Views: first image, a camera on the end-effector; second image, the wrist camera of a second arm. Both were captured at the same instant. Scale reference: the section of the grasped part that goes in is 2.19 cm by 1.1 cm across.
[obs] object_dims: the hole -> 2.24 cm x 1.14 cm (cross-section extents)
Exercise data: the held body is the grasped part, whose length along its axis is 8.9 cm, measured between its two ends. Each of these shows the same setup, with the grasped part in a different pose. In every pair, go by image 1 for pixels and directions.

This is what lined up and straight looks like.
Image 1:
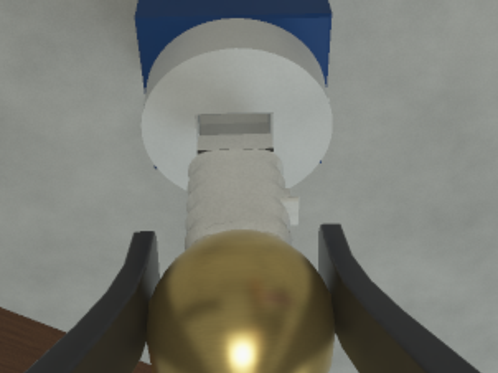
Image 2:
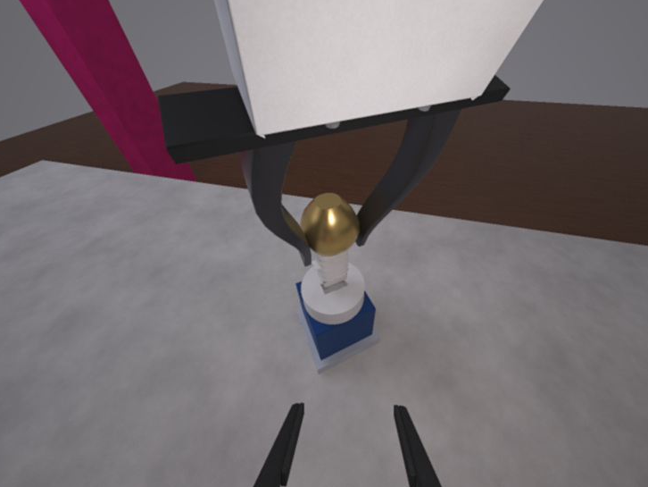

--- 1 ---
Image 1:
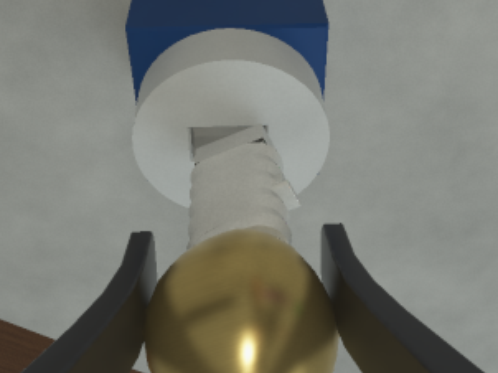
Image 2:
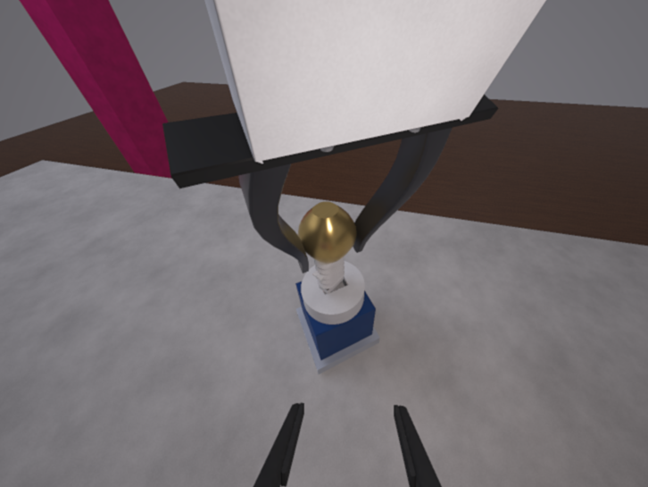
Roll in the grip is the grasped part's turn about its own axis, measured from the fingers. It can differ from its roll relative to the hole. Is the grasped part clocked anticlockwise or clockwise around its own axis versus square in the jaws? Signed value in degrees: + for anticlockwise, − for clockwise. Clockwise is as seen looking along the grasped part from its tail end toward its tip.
24

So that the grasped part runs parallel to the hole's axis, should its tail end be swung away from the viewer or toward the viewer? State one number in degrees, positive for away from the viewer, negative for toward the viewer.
0

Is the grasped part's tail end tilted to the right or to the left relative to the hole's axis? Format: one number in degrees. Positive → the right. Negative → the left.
0
